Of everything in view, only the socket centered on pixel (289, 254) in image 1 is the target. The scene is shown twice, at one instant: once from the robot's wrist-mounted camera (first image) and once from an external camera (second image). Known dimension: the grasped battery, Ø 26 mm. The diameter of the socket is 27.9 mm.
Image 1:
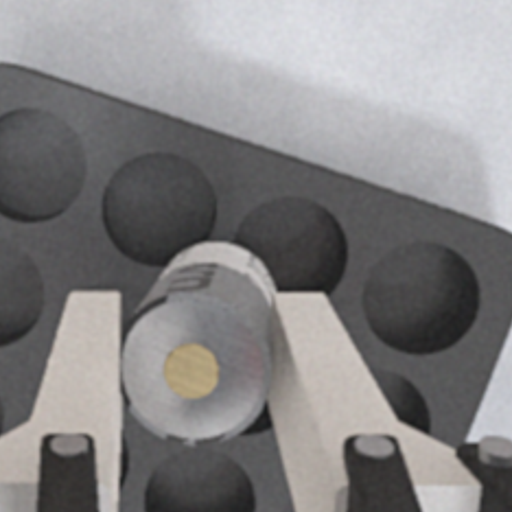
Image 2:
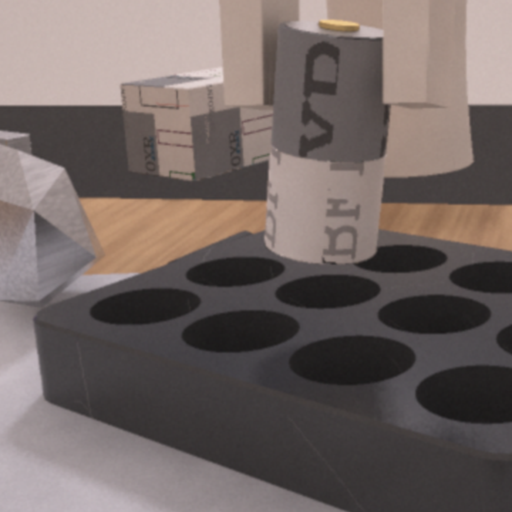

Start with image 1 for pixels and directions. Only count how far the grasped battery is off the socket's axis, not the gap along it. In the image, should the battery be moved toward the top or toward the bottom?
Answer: Top
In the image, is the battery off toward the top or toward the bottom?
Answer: Bottom
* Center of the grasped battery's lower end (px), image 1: x=216, y=300
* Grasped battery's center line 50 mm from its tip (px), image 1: x=191, y=369
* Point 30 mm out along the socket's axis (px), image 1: x=309, y=279
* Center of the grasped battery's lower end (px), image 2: x=320, y=246
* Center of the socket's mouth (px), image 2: x=241, y=330
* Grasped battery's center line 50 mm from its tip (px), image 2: x=338, y=28
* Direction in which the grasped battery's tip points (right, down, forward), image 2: [-0.10, 0.94, 0.32]
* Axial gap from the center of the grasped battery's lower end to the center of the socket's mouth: 19.8 mm
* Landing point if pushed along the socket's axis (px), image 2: x=324, y=325
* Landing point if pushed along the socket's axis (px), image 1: x=212, y=281
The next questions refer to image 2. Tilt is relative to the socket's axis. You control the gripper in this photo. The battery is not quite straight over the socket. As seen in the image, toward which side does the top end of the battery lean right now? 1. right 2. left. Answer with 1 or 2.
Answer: 1
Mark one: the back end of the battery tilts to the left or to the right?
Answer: right
